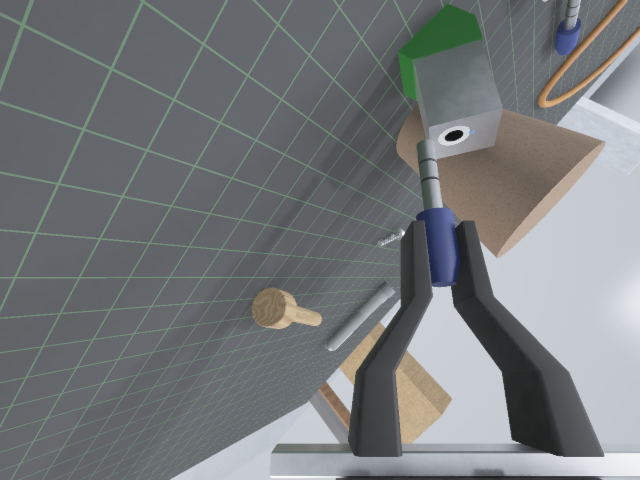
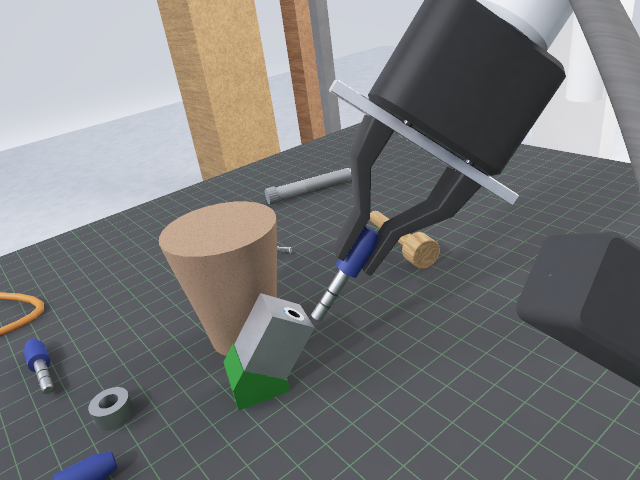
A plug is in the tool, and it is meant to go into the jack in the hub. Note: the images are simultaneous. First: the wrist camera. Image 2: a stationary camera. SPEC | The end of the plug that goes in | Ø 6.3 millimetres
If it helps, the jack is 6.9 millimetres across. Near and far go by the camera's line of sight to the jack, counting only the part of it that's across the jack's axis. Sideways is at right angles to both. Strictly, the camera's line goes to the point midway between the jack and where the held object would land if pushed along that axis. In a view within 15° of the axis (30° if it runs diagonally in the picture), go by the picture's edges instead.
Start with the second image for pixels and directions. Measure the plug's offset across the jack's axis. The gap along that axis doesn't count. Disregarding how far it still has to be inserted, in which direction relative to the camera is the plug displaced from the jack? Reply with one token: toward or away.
away
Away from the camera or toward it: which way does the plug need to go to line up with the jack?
toward
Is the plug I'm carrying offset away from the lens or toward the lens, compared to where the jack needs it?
It's offset away from the lens.
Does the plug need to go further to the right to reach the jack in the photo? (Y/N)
N
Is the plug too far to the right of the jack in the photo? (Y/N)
Y
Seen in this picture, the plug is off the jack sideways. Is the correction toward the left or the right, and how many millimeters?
Toward the left, 10.8 mm
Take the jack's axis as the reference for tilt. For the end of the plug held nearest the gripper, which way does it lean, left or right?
right
